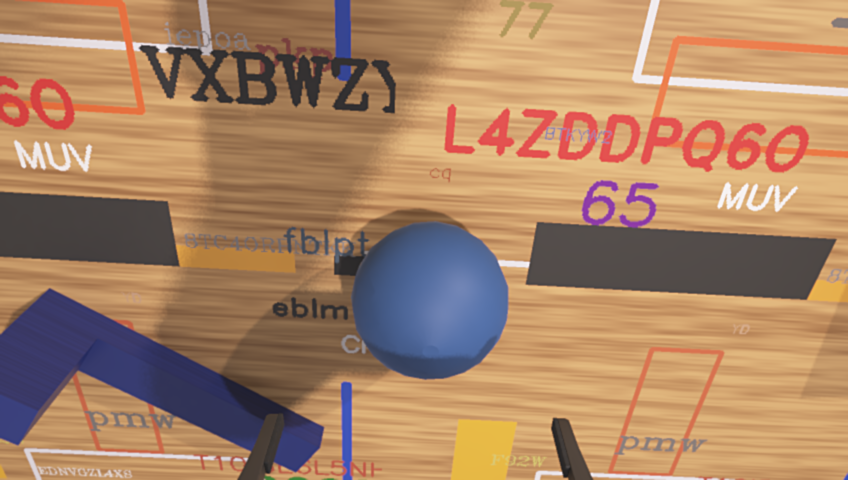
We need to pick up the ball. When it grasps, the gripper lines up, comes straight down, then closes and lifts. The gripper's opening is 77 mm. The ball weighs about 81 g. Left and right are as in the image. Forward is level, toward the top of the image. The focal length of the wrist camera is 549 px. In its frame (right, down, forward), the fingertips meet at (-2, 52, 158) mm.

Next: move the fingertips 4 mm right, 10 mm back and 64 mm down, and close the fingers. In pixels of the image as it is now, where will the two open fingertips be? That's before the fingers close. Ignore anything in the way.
(333, 311) and (527, 314)

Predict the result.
It's held firmly, and lifts cleanly.

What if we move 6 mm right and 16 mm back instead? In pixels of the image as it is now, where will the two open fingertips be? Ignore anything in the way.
(309, 455) and (564, 459)

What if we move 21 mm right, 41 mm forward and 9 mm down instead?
(352, 283) and (643, 287)

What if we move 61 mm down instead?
(319, 295) and (519, 298)

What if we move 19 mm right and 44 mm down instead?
(364, 322) and (579, 326)

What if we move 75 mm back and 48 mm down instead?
(330, 458) and (509, 460)

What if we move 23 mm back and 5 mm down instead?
(296, 458) and (540, 461)

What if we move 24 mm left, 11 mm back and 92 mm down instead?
(279, 274) and (452, 277)

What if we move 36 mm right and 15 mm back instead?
(409, 454) and (665, 458)
